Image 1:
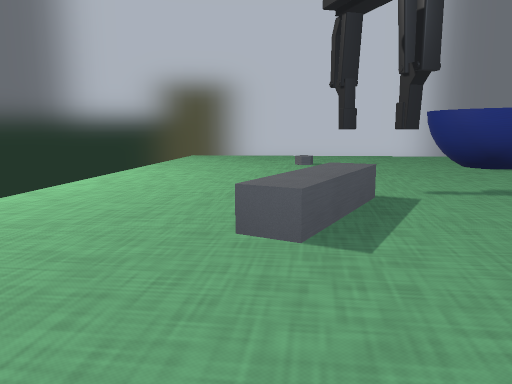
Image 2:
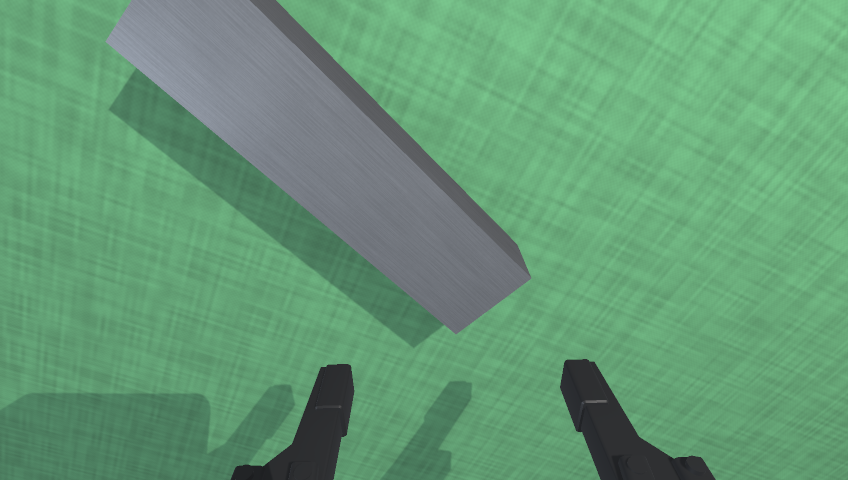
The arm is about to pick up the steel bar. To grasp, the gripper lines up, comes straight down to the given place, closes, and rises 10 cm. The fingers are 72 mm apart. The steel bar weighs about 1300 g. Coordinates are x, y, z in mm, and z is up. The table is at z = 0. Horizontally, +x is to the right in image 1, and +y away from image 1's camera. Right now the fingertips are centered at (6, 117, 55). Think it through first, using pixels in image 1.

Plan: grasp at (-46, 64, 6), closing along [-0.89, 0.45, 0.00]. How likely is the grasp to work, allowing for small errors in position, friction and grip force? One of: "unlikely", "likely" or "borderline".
Open fingertips: (268, 199) and (370, 207)
Their height above the table: 6 mm
Way in: clear.
The fingers overlap it by 22 mm from their tips.
Width at the pads: 39 mm
Once gripped, the pads press on it head-on.
Weight: about 1300 g
Center of mass: (319, 192), 0 mm horizontally from the middle of where it's gripped
The pads can hold that.
Answer: likely
